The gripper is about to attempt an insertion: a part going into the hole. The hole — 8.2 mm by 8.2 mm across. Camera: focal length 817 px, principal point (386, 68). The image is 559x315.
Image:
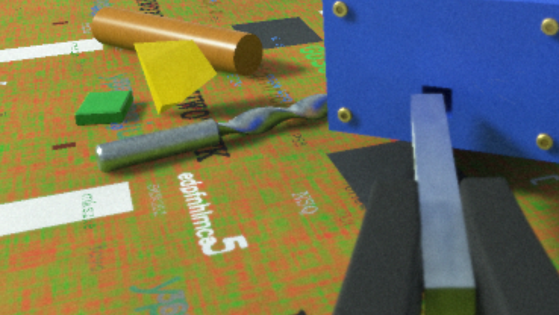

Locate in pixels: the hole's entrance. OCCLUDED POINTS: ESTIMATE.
(437, 101)
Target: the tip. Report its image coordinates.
(426, 108)
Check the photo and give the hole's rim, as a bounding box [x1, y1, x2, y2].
[422, 85, 452, 118]
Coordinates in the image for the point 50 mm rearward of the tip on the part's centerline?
(438, 207)
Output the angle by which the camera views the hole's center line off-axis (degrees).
28°
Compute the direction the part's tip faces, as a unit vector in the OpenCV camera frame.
[0.00, -0.35, 0.94]
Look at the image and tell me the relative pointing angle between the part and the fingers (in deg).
0°
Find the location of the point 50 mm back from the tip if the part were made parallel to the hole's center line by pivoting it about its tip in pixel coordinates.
(347, 199)
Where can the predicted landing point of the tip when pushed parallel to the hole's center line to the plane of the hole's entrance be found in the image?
(433, 100)
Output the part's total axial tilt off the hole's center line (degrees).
21°
